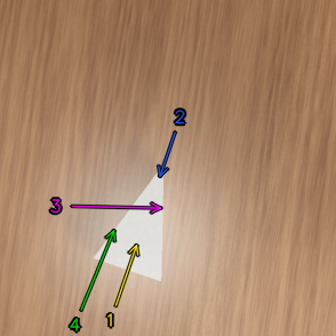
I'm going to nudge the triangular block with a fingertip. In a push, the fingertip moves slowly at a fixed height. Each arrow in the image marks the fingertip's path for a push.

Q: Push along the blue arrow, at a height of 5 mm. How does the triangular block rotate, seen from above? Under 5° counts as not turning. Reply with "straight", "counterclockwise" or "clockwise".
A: straight
